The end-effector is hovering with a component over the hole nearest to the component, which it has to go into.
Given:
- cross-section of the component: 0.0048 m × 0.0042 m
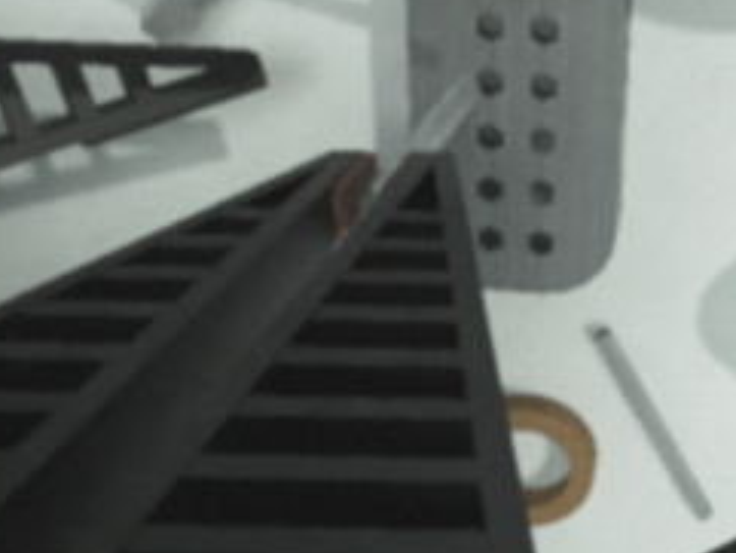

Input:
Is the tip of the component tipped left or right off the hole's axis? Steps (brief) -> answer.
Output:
Tip at [468, 89]
30 mm back along its center line: [418, 150]
If it were straight, that would be at [428, 151]
The difference has a component of 9.8 px left
At about 6.51 px/mm, that's 9.8 / 6.51 = 1.5 mm
Its rear end leans asin(1.5 / 30) = 3° that way, so its tip points right
=> right
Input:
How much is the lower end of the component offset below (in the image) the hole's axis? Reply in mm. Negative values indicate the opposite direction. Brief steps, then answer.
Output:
Tip at [468, 89], hole at [489, 83]
Gap along the axis ≈ 9.2 mm
Pushed straight in, it lands at [478, 73]
Its miss has a component of 9.8 px up in the image
Scale that way ≈ 5.26 px/mm
Offset = 9.8 / 5.26 = 1.9 mm
=> -1.9
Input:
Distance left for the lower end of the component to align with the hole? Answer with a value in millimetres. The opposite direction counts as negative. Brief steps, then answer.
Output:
Tip at [468, 89], hole at [489, 83]
Gap along the axis ≈ 9.2 mm
Pushed straight in, it lands at [478, 73]
Its miss has a component of 10.0 px left
Scale that way ≈ 5.46 px/mm
Offset = 10.0 / 5.46 = 1.8 mm
=> -1.8
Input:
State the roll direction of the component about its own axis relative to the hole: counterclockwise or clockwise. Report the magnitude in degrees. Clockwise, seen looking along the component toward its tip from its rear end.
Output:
Unclear from this view: probably between 15 degrees clockwise and 14 degrees counterclockwise. A closer look or another angle would help.
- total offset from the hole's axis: 2.6 mm
